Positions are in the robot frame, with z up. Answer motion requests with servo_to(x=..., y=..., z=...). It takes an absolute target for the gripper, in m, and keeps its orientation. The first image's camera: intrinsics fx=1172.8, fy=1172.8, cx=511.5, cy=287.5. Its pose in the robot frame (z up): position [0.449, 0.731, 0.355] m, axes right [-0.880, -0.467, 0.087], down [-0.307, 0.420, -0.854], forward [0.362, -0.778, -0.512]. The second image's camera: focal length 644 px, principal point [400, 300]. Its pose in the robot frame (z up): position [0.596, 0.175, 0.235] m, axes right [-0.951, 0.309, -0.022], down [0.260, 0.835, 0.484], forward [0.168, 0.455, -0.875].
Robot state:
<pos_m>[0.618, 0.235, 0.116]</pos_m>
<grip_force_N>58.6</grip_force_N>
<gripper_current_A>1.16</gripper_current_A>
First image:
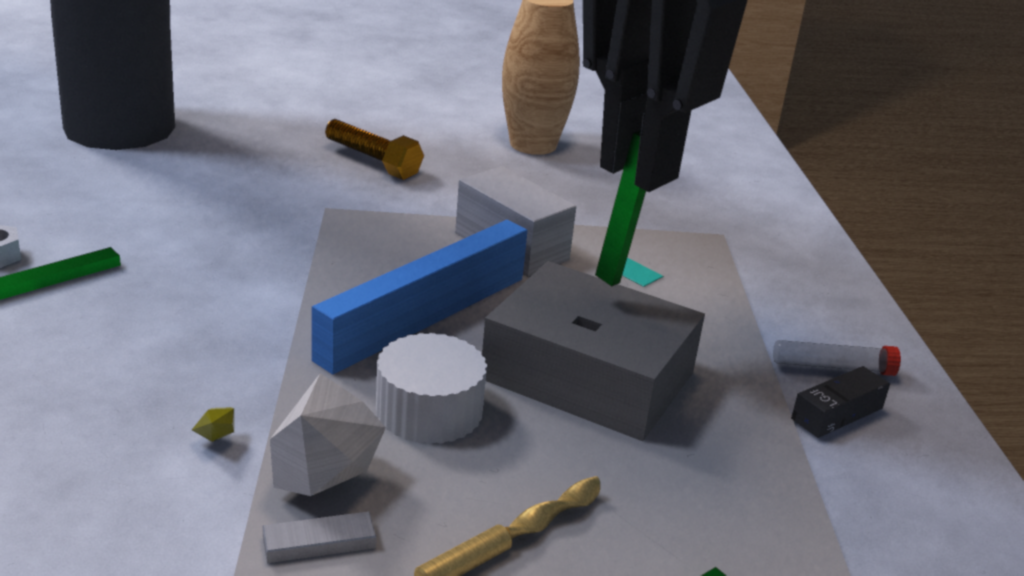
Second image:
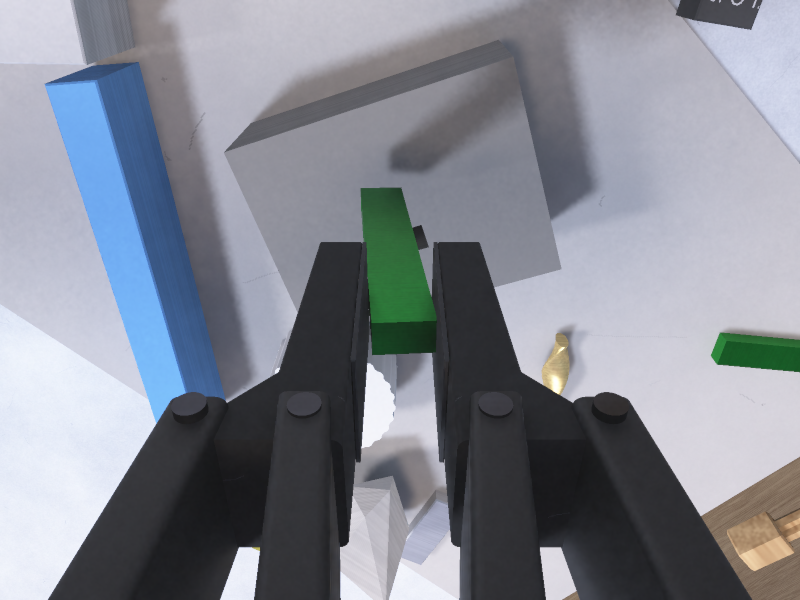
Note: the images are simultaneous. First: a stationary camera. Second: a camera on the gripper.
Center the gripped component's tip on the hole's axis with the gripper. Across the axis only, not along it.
servo_to(x=0.618, y=0.257, z=0.116)
